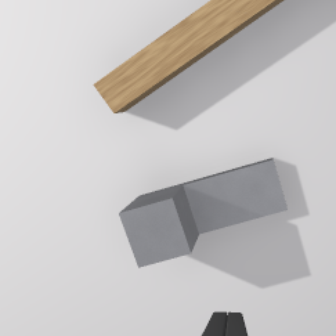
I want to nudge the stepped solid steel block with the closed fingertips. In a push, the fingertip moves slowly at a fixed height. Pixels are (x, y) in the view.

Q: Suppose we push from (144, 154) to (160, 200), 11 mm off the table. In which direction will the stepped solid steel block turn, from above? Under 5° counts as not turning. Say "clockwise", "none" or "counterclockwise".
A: counterclockwise

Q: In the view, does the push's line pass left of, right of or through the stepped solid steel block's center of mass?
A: Left of it

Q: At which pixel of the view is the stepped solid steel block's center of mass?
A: (184, 214)
